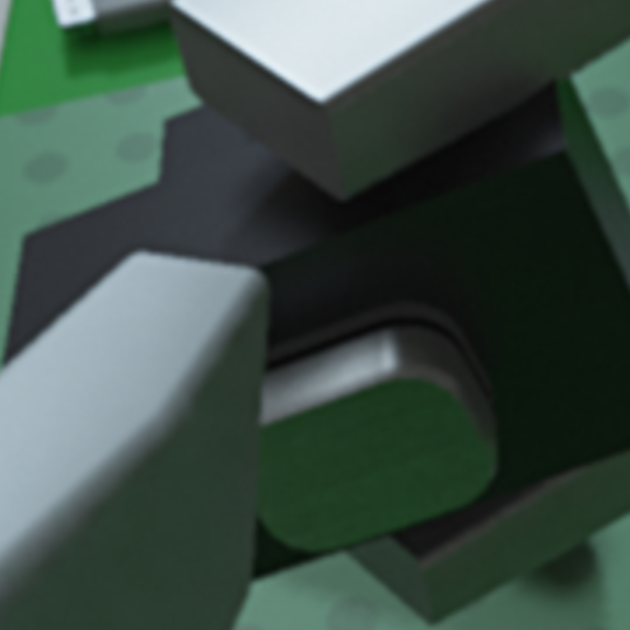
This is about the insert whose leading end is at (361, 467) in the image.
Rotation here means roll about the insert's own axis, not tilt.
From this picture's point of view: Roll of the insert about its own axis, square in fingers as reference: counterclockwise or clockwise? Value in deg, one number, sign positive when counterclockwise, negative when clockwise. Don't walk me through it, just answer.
16
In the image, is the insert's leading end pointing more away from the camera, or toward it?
Toward
